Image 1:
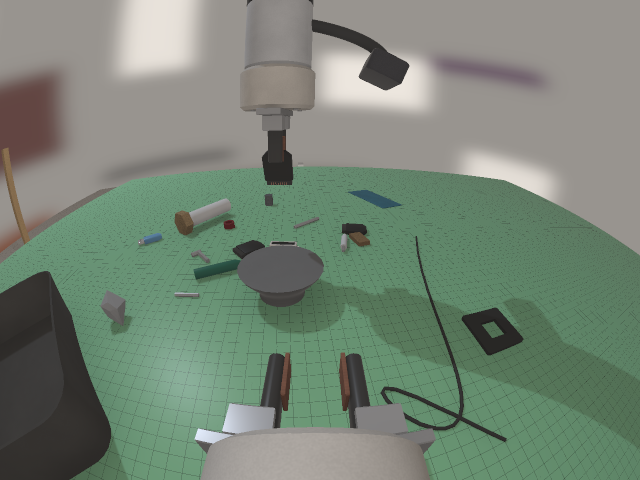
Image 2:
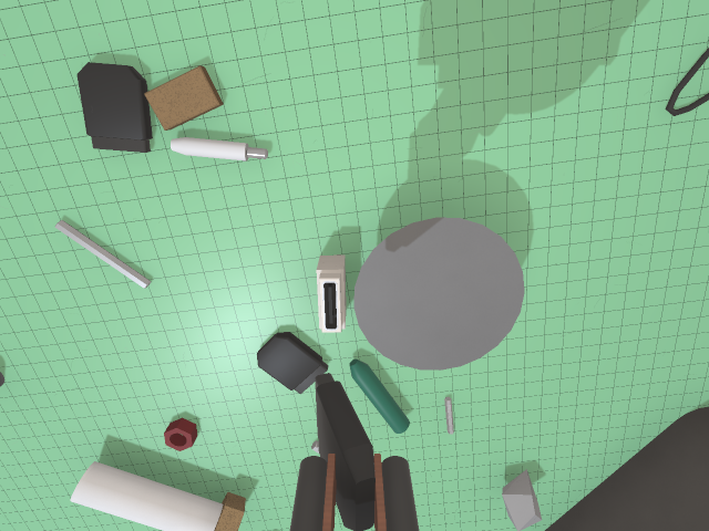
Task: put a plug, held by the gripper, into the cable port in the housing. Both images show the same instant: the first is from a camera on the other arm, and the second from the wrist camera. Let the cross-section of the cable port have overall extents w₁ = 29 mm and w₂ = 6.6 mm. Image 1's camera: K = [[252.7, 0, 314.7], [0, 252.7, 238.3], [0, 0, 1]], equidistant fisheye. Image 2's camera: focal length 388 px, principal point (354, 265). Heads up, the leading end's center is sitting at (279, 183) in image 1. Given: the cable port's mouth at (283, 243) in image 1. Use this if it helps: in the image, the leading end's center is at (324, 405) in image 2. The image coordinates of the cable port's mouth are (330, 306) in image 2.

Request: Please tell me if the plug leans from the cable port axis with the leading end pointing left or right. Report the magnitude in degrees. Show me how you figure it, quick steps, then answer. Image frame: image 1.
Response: Leading end at (279, 183)
20 mm back along its center line: (278, 168)
If it were straight, that would be at (279, 166)
The difference has a component of 1.2 px left
At about 0.91 px/mm, that's 1.2 / 0.91 = 1.3 mm
Its back end leans asin(1.3 / 20) = 4° that way, so its leading end points right
Answer: right, 4°
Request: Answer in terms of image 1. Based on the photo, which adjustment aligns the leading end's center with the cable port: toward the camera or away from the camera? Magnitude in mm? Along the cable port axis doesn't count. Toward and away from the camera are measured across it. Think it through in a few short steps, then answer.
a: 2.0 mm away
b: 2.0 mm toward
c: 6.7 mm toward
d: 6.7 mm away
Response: Image 1: leading end at (279, 183), cable port at (283, 243)
Image 2: leading end at (324, 405), cable port at (330, 306)
Let g be the gap along the axis, d the offset away from image 1's camera, and s the offset to the right in image 1
s ≈ -1.5 mm
In image 1 it looks 67.6 mm out along the axis: 0.89 g + 0.46 d = 67.6
In image 2 it looks 2.4 mm across the axis (right is positive): -0.95 d - 0.31 s = 2.4
Solving: g = 77.0 mm, d = -2.0 mm
Answer: a
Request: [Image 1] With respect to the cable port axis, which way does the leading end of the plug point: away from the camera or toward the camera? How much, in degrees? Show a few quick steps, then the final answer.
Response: If it were straight, the plug would be seen about 76° from end-on
It's seen about 57° from end-on
Its back end leans 76 - 57 = 19° toward the camera, so its leading end points away from the camera
Answer: away, 19°
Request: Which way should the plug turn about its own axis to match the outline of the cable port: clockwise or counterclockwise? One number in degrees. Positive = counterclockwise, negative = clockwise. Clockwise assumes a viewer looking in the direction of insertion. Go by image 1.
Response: 1
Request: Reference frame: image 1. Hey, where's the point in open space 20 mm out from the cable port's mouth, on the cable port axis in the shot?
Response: (282, 228)
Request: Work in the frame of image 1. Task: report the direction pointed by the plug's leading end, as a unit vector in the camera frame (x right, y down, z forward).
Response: [0.01, 0.69, 0.72]
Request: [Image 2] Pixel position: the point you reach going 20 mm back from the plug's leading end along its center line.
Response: (340, 446)
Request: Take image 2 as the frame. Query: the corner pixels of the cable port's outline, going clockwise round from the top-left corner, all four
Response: (323, 282), (335, 282), (337, 329), (325, 329)
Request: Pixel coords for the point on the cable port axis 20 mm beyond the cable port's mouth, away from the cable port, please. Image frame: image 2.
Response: (328, 324)
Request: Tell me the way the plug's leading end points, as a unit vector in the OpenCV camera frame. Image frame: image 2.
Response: [-0.34, -0.35, 0.87]
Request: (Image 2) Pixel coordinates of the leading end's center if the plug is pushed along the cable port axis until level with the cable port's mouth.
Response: (334, 308)
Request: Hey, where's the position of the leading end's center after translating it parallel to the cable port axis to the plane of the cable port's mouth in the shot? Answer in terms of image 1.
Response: (282, 244)
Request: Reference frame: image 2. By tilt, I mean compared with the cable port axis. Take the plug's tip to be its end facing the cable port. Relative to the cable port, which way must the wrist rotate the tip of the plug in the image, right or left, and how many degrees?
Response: Right, 20 degrees
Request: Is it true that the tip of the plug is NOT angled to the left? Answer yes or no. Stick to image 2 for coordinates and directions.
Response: no
